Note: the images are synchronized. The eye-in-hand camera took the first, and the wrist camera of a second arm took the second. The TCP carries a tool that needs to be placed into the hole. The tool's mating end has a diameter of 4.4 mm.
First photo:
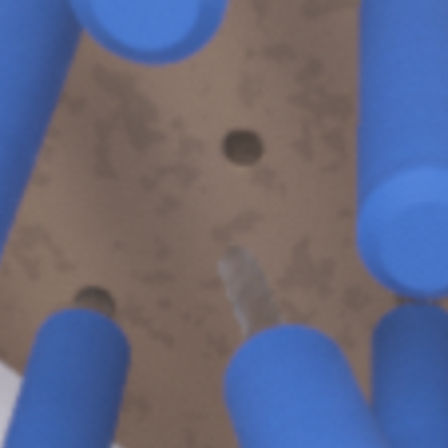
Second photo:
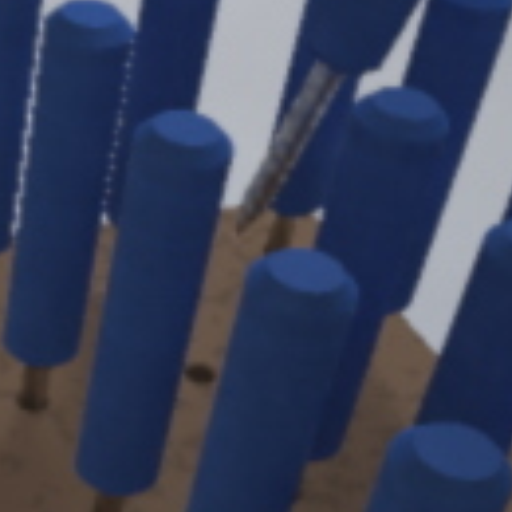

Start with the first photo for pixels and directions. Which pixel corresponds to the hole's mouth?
(243, 150)
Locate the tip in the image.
(229, 243)
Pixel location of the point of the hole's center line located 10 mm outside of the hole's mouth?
(237, 186)
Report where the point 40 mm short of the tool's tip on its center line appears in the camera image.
(299, 415)
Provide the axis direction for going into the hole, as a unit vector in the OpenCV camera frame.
[-0.02, -0.65, 0.76]
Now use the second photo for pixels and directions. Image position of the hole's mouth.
(200, 373)
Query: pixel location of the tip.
(236, 235)
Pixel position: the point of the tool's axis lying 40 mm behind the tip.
(365, 8)
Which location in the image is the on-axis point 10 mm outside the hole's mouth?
(211, 324)
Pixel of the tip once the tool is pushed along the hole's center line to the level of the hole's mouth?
(203, 369)
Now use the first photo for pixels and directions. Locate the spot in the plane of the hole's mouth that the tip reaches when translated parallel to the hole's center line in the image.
(244, 141)
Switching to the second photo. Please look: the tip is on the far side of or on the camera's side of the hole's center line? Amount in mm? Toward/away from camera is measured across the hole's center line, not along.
far side, 1.1 mm
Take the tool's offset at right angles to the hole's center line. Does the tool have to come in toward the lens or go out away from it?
in
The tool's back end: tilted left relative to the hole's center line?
no
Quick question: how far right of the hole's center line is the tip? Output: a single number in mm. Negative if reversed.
0.5
